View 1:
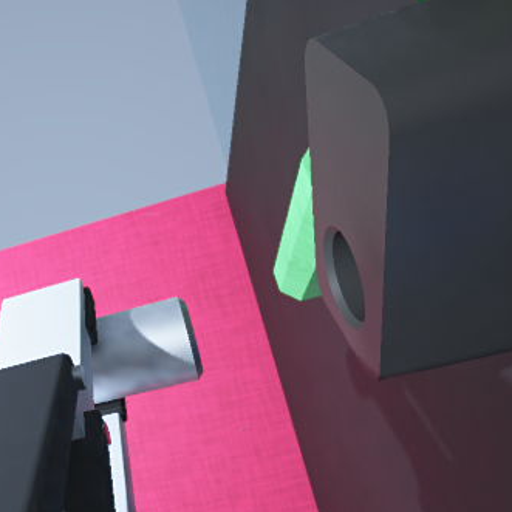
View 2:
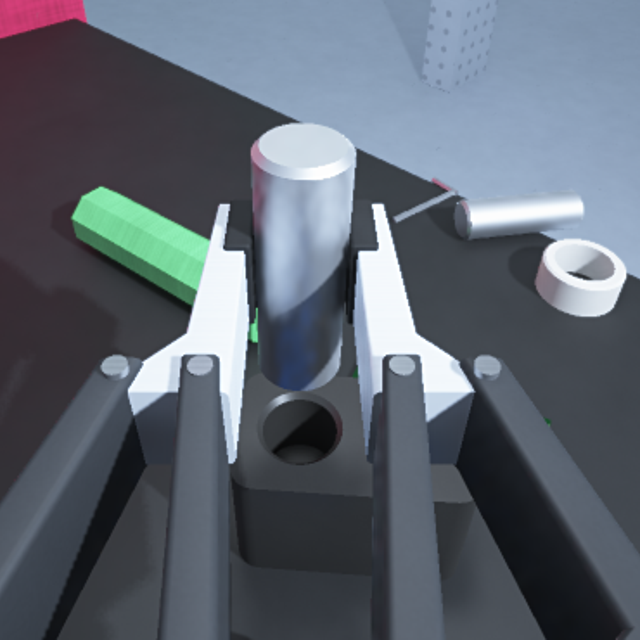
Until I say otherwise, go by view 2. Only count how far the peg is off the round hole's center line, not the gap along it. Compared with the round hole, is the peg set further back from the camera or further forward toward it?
Further forward
